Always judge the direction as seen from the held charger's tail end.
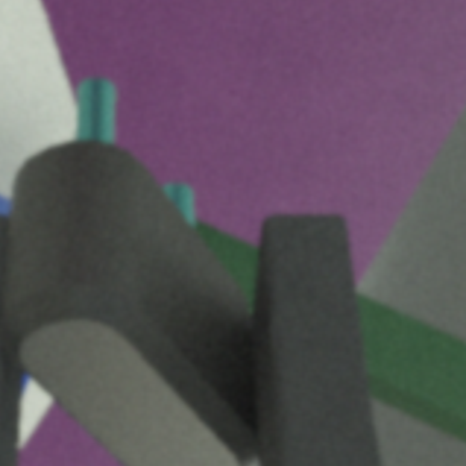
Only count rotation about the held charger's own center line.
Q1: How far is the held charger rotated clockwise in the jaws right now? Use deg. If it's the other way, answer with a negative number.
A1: -30
